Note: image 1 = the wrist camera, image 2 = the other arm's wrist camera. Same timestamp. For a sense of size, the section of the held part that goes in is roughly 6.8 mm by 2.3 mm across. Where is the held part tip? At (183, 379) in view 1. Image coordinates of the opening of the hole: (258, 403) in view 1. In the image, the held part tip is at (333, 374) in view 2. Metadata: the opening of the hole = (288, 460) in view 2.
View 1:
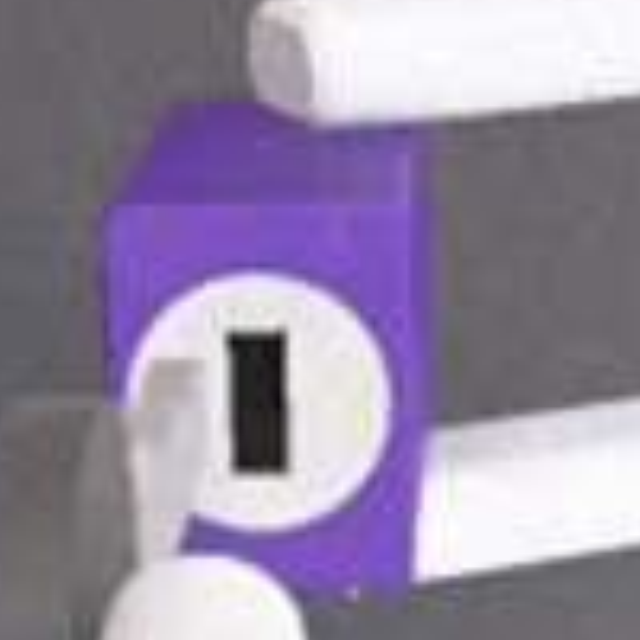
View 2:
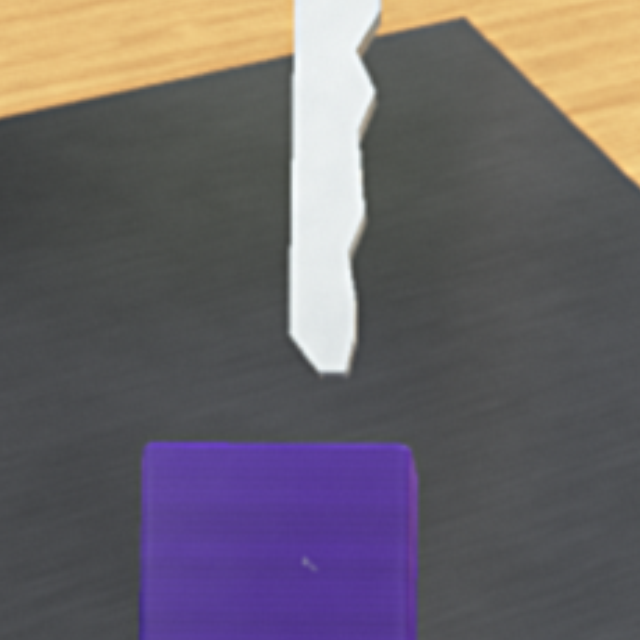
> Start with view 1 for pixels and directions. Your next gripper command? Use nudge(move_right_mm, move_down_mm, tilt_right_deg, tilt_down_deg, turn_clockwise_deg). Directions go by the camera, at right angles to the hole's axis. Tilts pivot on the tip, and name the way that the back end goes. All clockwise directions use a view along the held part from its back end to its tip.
nudge(2.9, 3.0, 0, 0, 0)
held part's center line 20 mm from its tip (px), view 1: (134, 500)
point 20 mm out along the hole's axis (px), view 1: (223, 520)
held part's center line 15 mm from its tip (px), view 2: (336, 189)
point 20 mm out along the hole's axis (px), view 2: (292, 206)
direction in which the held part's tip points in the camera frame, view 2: [-0.01, 1.00, -0.04]
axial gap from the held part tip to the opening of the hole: 7.4 mm
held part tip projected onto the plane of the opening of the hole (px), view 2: (332, 467)
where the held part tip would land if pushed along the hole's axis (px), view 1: (198, 342)
